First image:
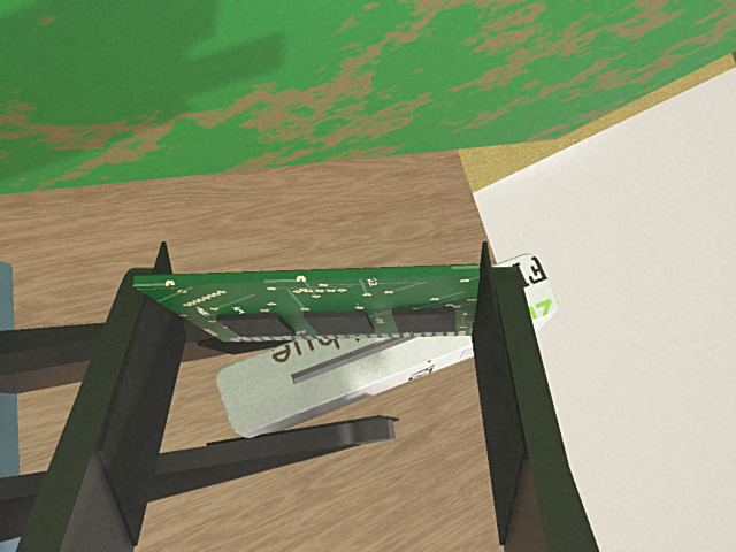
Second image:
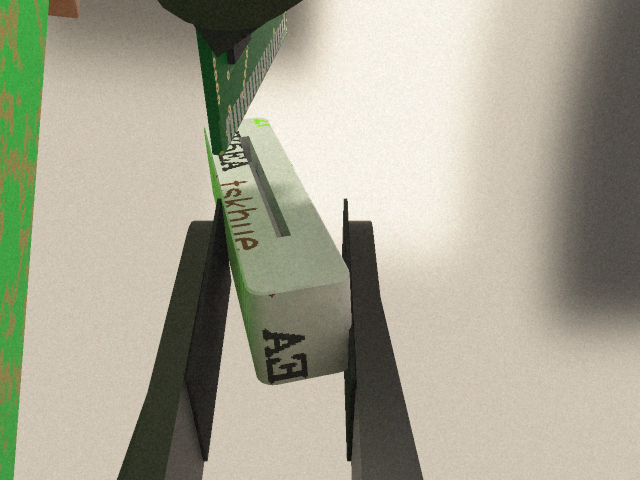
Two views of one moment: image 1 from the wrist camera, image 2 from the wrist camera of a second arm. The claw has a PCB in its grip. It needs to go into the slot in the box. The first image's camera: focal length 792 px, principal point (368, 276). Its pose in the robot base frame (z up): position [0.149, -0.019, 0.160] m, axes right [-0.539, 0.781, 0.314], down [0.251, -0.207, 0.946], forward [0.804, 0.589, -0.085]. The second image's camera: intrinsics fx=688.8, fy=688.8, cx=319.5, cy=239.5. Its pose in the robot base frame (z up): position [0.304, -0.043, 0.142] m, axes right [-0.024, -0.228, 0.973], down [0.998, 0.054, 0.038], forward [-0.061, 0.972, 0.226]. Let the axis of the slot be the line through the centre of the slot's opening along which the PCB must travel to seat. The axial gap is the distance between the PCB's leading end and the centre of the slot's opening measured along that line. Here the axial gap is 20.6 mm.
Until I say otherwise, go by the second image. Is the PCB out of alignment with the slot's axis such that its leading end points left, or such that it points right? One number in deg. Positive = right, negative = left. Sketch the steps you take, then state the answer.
Leading end at (256, 84)
10 mm back along its center line: (250, 20)
If it were straight, that would be at (249, 19)
The difference has a component of 1.0 px right
At about 6.73 px/mm, that's 1.0 / 6.73 = 0.1 mm
Its back end leans asin(0.1 / 10) = 1° that way, so its leading end points left
=> -1
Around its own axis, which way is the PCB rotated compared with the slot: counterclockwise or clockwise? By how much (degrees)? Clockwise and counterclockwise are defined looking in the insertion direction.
clockwise, 21°
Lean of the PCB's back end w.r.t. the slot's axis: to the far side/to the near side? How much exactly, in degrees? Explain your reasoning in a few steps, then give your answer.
Leading end at (256, 84)
10 mm back along its center line: (250, 20)
If it were straight, that would be at (249, 19)
The difference has a component of 1.5 px to the near side
At about 1.29 px/mm, that's 1.5 / 1.29 = 1.2 mm
Its back end leans asin(1.2 / 10) = 7° that way, so its leading end points to the far side
=> near side, 7°
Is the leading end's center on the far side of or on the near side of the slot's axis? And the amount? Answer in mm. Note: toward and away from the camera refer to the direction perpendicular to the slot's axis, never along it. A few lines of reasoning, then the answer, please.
The second image: leading end at (256, 84), slot at (260, 178)
The first image: leading end at (346, 334), slot at (397, 339)
Let g be the gap along the axis, d the offset away from the second image's camera, and s the offset to the right in the second image
s ≈ 0.9 mm
In the second image it looks 14.6 mm out along the axis: 0.92 g + 0.39 d = 14.6
In the first image it looks -9.5 mm across the axis (right is positive): 0.91 d + 0.42 s = -9.5
Solving: g = 20.5 mm, d = -10.9 mm
=> near side, 10.9 mm
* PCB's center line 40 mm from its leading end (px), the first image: (307, 282)
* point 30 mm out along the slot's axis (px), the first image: (403, 302)
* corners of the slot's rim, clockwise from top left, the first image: (290, 374), (496, 295), (500, 305), (294, 384)
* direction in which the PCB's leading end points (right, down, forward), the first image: [0.11, 0.25, 0.96]
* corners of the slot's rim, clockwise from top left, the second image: (238, 137), (248, 136), (291, 235), (277, 237)
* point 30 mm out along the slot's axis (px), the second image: (242, 10)
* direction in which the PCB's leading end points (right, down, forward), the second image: [0.03, 0.82, 0.58]
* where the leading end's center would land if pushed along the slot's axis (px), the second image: (268, 203)
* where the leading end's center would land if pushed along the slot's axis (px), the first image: (348, 356)
